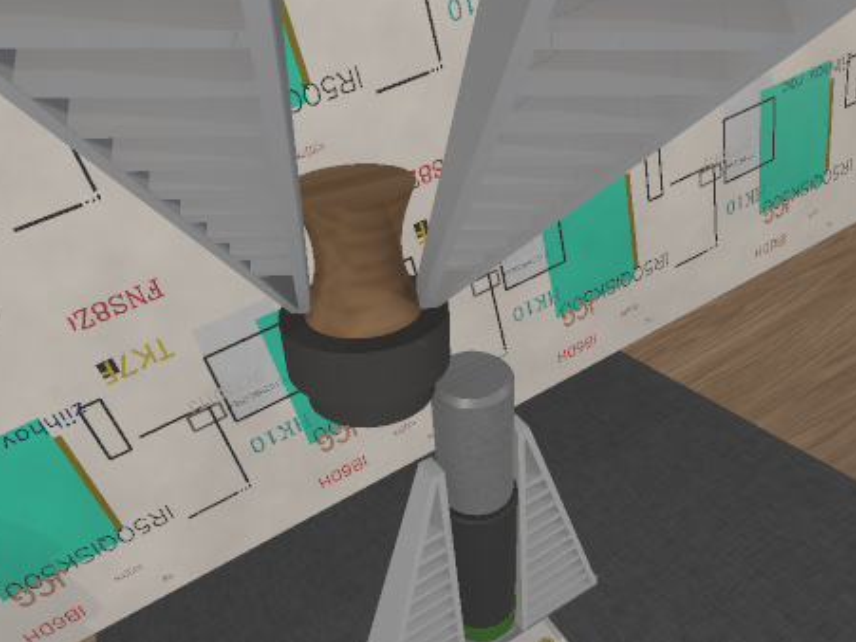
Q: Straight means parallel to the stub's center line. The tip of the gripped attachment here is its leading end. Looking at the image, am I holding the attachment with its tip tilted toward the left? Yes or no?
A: Yes
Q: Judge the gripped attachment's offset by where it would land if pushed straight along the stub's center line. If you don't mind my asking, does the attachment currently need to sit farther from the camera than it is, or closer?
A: farther
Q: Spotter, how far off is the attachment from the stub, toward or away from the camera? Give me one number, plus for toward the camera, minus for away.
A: +8 mm
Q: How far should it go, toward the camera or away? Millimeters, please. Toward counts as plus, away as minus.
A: -8 mm
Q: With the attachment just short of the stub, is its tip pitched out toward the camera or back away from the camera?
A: Out toward the camera
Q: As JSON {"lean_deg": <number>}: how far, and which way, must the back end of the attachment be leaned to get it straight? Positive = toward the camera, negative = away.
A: {"lean_deg": 7.3}
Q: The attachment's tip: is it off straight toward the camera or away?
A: Toward, by 7.3°.
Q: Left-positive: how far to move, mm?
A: -23 mm
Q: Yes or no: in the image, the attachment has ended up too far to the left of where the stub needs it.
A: Yes
